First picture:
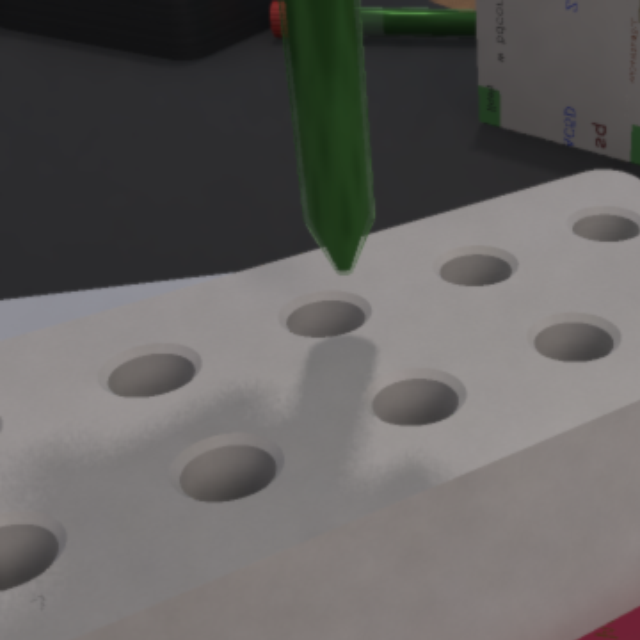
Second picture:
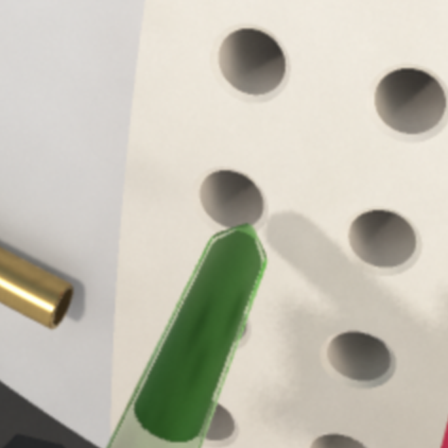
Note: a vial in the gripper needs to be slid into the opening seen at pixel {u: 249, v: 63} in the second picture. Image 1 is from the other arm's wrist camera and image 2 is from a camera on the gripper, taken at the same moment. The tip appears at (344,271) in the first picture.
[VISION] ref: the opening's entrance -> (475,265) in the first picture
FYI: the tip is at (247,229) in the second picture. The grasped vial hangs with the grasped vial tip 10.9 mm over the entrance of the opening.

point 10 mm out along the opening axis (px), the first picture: (473,217)
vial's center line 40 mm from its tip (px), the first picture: (322,37)
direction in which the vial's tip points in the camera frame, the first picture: [-0.04, 0.77, 0.63]
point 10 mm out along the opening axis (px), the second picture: (234,80)
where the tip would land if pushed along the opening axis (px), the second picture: (262,205)
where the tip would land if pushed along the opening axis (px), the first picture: (350,327)
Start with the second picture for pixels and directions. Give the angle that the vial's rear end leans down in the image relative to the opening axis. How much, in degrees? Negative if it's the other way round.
1
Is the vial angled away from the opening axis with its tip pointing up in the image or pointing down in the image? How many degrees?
up, 1 deg
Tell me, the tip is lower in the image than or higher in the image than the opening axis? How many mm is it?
lower, 30.8 mm
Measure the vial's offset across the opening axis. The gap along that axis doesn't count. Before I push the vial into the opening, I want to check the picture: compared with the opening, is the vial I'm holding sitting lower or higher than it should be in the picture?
lower
